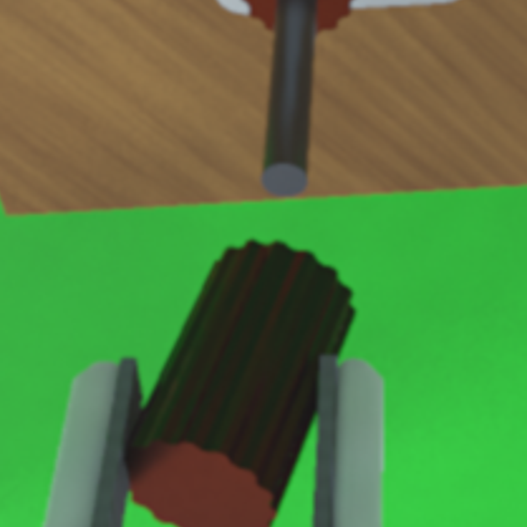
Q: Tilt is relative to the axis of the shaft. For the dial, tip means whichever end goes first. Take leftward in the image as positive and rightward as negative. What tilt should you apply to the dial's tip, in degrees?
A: 15.3°

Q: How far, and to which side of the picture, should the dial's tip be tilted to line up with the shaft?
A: 15.3° to the left

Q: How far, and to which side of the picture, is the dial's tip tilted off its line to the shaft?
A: 15.3° to the right

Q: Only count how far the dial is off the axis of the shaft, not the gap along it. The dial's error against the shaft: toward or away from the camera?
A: Toward

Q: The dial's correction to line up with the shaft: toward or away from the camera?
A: Away

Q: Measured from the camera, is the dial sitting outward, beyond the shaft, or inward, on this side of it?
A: Inward

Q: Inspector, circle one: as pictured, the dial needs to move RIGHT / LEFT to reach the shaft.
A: Left

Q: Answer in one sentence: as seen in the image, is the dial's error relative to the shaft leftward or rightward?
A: Its error is rightward.

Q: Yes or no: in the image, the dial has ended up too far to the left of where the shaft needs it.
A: No
